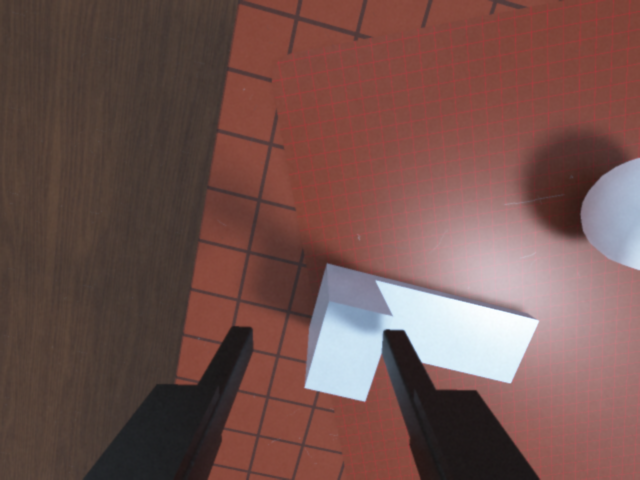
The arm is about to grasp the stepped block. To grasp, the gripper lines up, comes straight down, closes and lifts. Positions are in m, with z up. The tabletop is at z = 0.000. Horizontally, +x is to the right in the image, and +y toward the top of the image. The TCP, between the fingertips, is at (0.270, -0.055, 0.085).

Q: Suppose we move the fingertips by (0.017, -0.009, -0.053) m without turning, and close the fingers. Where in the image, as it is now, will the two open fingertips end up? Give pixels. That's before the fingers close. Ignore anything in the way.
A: (294, 310) and (390, 312)

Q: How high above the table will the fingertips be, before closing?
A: 0.031 m

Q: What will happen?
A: It's held firmly, and lifts cleanly.
